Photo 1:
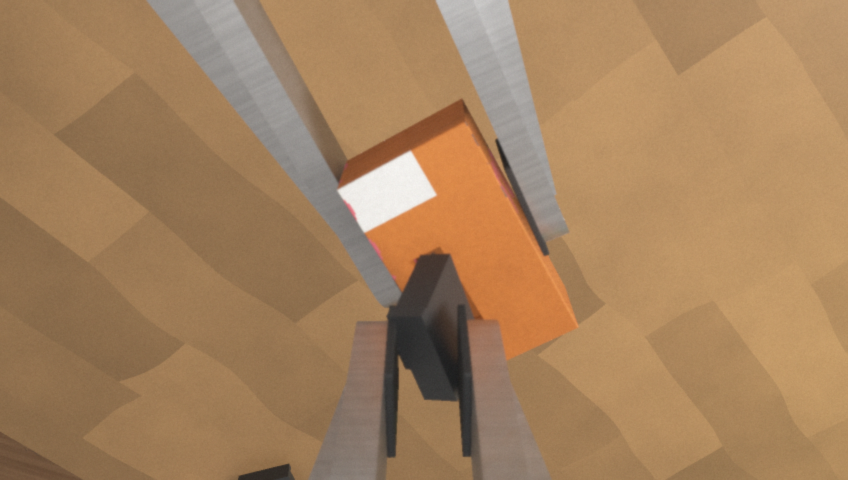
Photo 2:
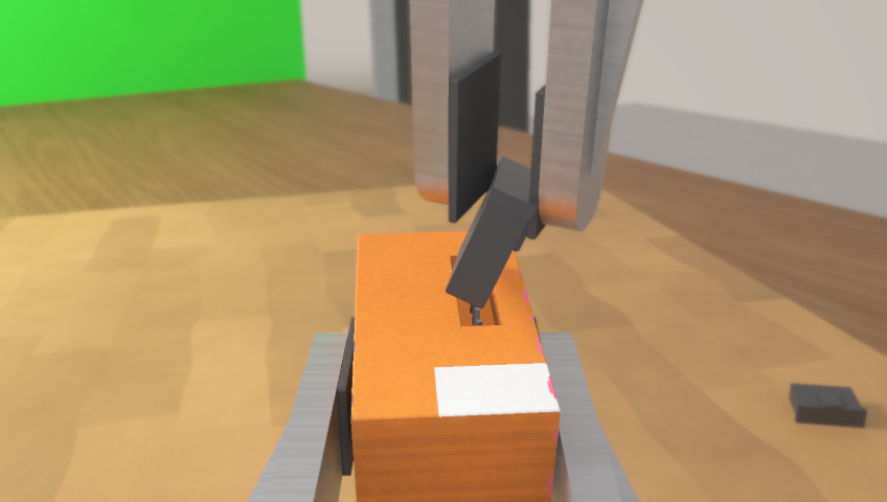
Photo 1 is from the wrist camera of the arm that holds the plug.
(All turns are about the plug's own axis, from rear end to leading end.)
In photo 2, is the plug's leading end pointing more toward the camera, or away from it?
away
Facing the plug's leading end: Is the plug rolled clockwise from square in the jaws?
yes
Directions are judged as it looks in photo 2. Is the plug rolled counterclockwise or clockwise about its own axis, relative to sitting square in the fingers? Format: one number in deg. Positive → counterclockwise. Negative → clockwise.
18
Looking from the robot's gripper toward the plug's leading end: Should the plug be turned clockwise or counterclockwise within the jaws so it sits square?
clockwise
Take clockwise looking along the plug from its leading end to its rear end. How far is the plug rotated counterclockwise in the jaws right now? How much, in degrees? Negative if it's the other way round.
-18
